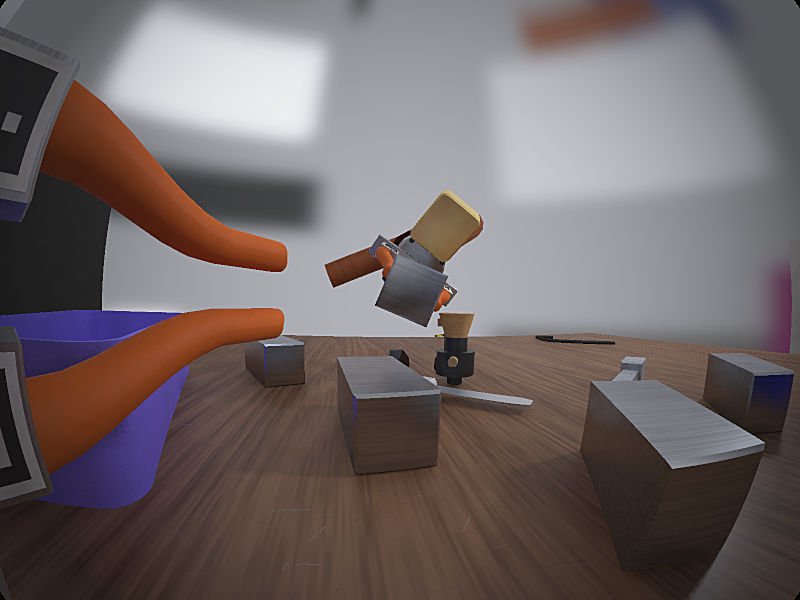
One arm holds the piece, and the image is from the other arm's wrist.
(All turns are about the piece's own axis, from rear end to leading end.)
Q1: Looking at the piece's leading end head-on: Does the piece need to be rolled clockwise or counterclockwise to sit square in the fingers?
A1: clockwise
